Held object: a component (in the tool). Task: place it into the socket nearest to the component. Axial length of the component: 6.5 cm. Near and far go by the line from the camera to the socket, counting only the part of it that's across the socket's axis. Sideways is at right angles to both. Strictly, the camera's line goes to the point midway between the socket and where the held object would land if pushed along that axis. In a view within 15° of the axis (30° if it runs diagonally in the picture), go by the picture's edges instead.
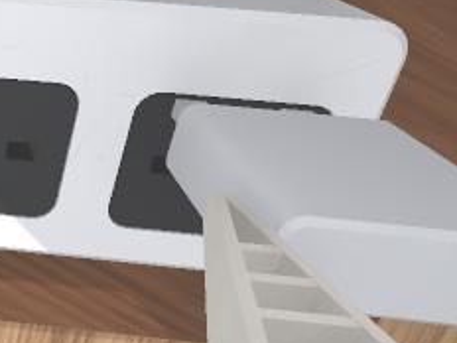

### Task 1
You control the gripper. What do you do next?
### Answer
Move the component 11.5 mm left and 9.0 mm away from the camera. Then slide it straight in.
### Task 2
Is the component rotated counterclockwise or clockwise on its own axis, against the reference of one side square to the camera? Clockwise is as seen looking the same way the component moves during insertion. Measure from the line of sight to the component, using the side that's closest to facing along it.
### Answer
Counterclockwise
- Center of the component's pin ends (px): (239, 112)
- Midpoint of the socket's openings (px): (216, 170)
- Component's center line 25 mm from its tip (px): (290, 160)
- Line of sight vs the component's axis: 29.9 deg
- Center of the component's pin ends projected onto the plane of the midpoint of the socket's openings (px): (237, 110)
